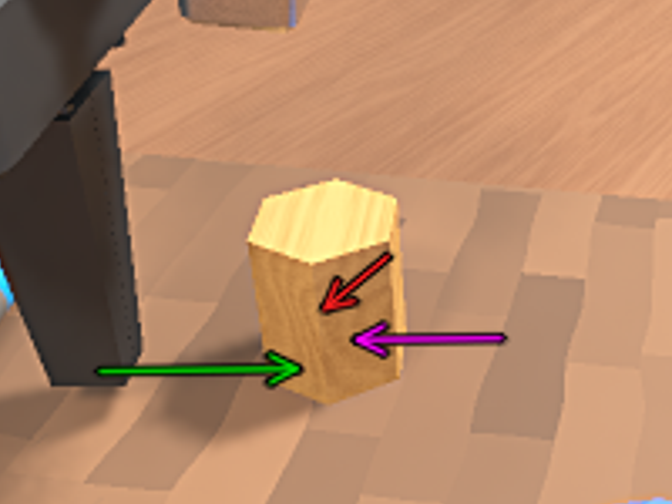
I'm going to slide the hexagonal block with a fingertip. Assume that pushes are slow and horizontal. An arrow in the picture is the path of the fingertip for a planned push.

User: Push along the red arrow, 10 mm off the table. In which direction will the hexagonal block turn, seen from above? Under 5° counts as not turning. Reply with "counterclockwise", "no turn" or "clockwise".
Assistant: counterclockwise
